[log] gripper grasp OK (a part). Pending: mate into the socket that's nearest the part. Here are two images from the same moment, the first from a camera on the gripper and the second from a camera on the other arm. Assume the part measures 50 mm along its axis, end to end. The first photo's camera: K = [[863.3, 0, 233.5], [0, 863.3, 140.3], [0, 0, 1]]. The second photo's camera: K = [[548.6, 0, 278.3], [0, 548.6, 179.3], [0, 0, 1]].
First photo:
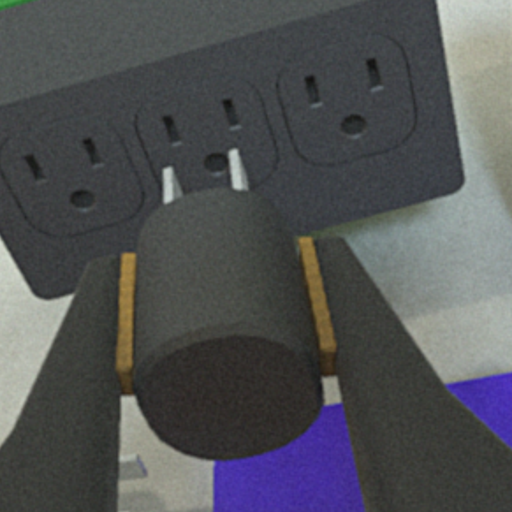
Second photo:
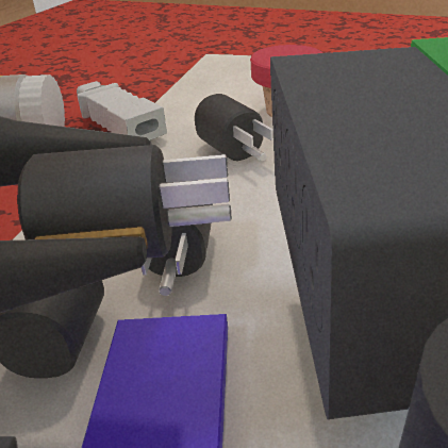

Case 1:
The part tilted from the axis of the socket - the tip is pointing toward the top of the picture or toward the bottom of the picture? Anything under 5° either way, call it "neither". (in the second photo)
neither

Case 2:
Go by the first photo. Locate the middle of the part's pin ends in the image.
(212, 191)

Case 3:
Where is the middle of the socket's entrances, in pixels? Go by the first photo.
(208, 142)

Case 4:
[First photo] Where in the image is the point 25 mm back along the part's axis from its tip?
(220, 281)

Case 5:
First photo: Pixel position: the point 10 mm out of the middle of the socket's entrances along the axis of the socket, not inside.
(210, 170)

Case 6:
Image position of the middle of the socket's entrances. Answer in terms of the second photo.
(292, 188)

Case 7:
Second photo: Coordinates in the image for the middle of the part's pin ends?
(229, 194)

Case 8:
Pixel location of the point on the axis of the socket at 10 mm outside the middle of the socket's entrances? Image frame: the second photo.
(255, 191)

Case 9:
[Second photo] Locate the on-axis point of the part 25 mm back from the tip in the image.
(135, 202)

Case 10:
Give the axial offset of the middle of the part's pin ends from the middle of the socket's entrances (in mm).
17

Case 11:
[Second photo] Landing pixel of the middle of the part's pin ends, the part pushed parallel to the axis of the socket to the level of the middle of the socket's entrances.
(292, 188)

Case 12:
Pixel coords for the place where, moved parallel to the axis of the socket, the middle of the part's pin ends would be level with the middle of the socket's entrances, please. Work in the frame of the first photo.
(208, 142)
